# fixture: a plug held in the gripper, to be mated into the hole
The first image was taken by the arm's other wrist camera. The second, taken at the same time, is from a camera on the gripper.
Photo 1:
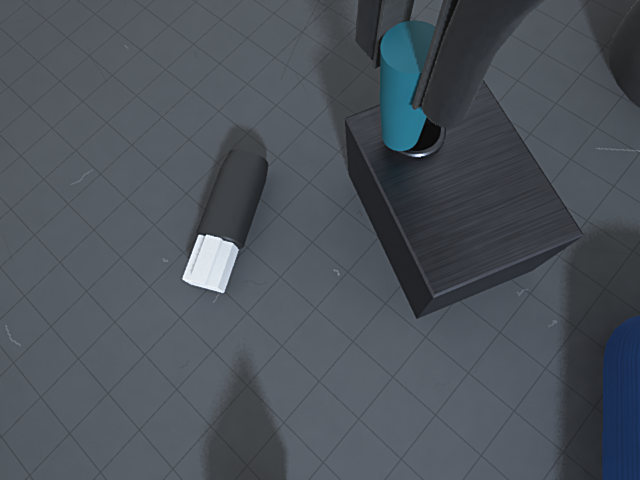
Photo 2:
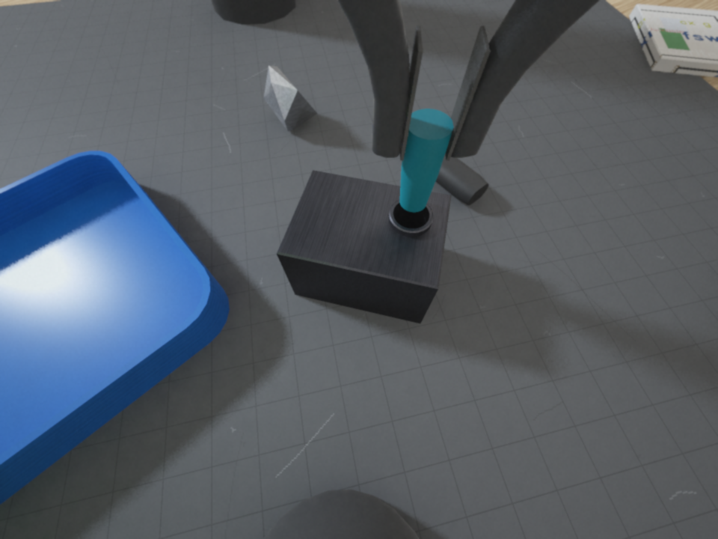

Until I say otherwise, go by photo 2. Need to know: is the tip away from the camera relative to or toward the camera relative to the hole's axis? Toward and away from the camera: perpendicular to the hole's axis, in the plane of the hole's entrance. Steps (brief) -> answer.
Photo 2: tip at [413, 201], hole at [411, 213]
Photo 1: tip at [400, 134], hole at [416, 129]
Let g be the gap along the axis, d the offset away from photo 2's camera, and s the offset to the right in photo 2
s ≈ -0.3 mm
In photo 2 it looks 4.2 mm out along the axis: 0.63 g + 0.78 d = 4.2
In photo 1 it looks -1.9 mm out along the axis: 0.54 g - 0.48 d + 0.69 s = -1.9
Solving: g = 1.0 mm, d = 4.6 mm
=> away
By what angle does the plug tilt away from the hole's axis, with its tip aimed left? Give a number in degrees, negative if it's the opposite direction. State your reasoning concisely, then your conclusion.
Tip at [413, 201]
30 mm back along its center line: [429, 125]
If it were straight, that would be at [429, 125]
The difference has a component of 0.3 px left
At about 3.9 px/mm, that's 0.3 / 3.9 = 0.1 mm
Its top leans asin(0.1 / 30) = 0° that way
=> 0
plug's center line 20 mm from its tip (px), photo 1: [408, 82]
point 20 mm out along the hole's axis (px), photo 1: [426, 77]
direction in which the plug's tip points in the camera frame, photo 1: [0.09, 0.31, 0.95]
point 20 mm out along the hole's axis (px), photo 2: [421, 169]
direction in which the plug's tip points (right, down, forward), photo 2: [0.00, 0.48, 0.88]
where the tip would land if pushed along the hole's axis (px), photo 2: [412, 203]
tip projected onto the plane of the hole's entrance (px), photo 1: [399, 137]
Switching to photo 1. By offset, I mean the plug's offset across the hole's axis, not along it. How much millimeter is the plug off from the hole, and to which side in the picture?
3.6 mm to the left
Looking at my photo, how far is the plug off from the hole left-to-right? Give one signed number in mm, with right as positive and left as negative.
-3.6 mm
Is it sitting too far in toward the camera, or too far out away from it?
Too far in toward the camera
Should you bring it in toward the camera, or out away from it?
Out away from it
